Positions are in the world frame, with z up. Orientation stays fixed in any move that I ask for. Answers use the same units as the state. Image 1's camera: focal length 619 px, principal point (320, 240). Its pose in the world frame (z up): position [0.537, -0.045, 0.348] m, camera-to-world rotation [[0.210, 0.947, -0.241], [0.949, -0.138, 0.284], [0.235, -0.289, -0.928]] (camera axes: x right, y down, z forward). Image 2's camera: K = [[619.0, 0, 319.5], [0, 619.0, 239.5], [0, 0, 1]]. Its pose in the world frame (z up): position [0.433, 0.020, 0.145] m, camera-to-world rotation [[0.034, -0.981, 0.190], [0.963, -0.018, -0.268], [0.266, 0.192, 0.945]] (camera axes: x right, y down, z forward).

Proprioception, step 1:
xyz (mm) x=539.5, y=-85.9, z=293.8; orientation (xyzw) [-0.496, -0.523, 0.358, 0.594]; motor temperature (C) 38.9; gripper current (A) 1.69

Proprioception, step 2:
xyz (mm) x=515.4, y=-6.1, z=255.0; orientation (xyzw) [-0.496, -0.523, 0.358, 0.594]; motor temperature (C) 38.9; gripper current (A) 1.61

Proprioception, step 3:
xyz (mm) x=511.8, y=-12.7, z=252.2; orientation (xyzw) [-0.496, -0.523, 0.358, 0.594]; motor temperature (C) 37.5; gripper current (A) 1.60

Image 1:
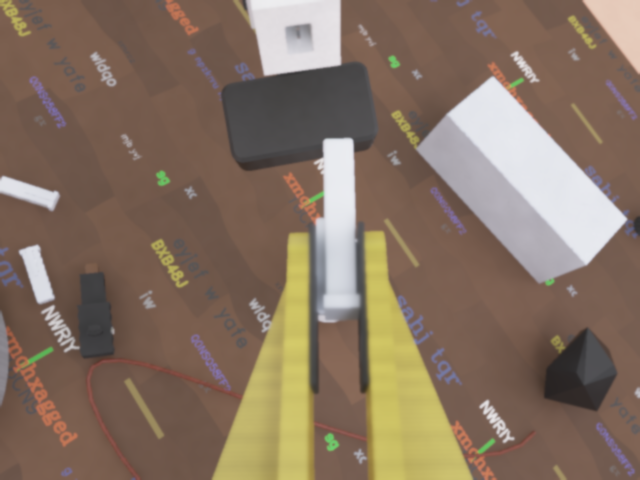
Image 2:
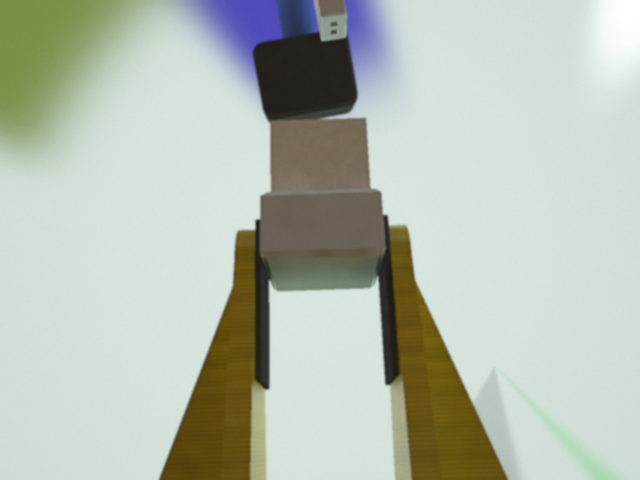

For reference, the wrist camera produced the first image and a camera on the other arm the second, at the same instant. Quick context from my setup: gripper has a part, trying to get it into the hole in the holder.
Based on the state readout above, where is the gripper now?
x=511.8, y=-12.7, z=252.2

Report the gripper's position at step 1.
x=539.5, y=-85.9, z=293.8
